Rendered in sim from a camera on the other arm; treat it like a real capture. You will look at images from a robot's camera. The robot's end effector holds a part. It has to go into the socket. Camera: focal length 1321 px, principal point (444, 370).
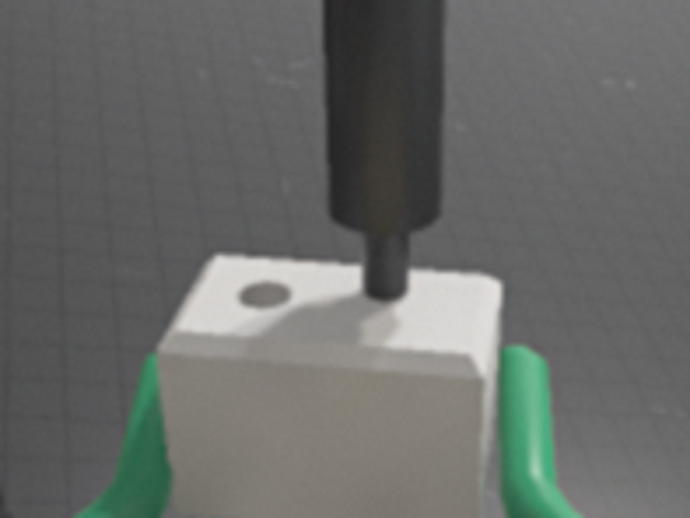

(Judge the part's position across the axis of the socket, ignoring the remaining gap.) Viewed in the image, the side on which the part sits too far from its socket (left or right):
Right
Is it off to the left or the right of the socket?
right
